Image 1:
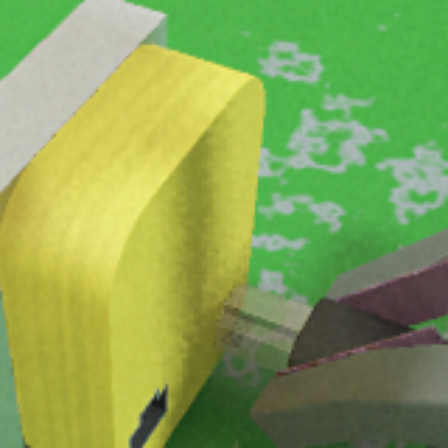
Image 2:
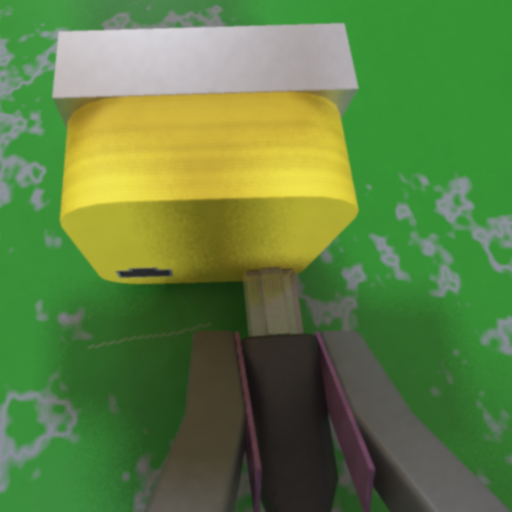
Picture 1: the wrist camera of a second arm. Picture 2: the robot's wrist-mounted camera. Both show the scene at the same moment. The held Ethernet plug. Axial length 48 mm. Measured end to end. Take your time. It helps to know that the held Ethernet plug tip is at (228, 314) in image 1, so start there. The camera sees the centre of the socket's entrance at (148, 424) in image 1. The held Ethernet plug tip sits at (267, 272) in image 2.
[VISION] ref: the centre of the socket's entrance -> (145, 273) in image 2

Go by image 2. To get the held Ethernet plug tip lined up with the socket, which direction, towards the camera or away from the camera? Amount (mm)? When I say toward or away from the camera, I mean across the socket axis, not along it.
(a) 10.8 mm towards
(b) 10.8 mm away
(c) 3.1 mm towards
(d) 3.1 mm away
c
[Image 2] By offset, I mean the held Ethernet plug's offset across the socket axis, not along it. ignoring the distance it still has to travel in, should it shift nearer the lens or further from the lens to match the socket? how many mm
nearer the lens, 3.1 mm
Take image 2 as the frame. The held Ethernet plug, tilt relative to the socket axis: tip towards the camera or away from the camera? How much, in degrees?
away, 1°
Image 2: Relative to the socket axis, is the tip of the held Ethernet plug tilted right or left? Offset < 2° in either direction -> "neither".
neither
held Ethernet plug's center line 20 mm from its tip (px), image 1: (329, 352)
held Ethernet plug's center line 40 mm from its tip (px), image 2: (291, 465)
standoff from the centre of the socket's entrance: 0.3 mm
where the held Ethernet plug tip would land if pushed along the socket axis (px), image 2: (267, 271)
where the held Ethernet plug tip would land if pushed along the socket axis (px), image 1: (226, 314)
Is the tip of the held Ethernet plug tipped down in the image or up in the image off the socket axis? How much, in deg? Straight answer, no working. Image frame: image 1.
down, 1°
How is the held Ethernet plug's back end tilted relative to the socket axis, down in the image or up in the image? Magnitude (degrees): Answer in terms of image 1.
up, 1°
